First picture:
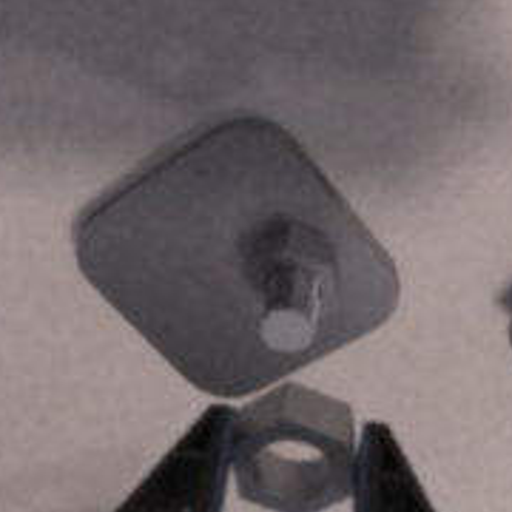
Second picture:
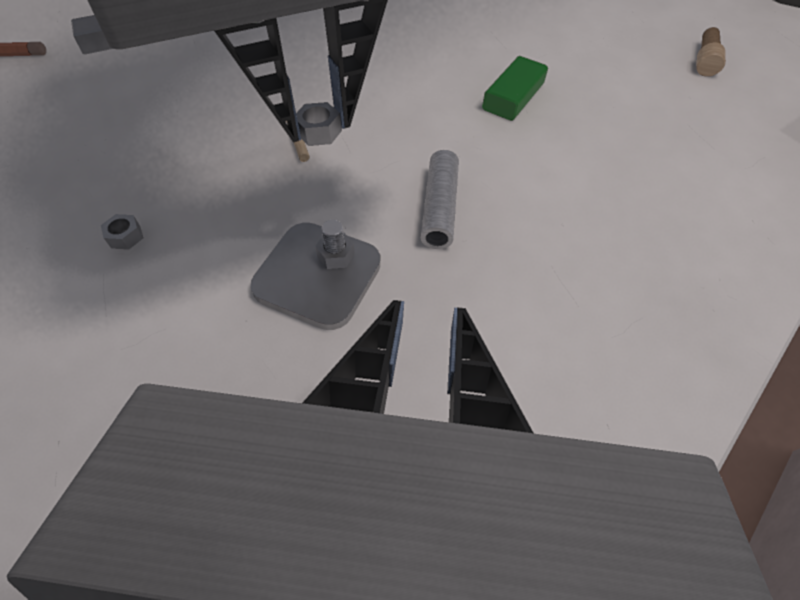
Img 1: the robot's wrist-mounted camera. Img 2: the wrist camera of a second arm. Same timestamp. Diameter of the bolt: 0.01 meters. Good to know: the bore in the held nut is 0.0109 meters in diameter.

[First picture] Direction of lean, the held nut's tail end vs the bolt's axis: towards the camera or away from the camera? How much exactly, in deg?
2° towards
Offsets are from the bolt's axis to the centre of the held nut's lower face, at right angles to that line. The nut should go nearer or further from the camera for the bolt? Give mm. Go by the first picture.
Further, 14.2 mm.
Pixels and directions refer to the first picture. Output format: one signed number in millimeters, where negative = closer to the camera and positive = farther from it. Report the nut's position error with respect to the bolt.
-14.2
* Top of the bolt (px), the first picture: [287, 331]
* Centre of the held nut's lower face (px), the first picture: [298, 431]
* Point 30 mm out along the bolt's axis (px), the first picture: [270, 448]
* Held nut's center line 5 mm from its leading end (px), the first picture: [294, 454]
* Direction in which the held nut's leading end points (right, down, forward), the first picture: [0.14, -0.62, 0.77]
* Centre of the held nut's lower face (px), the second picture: [319, 133]
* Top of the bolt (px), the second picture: [332, 226]
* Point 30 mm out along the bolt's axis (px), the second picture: [325, 177]
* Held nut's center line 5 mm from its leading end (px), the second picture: [317, 122]
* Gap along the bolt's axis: 40.6 mm
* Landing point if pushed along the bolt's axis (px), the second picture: [329, 203]
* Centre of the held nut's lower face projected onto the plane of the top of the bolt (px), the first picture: [316, 268]
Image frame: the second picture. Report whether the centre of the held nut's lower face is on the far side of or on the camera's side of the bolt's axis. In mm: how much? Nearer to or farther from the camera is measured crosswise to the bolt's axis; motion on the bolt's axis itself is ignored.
14.6 mm to the far side
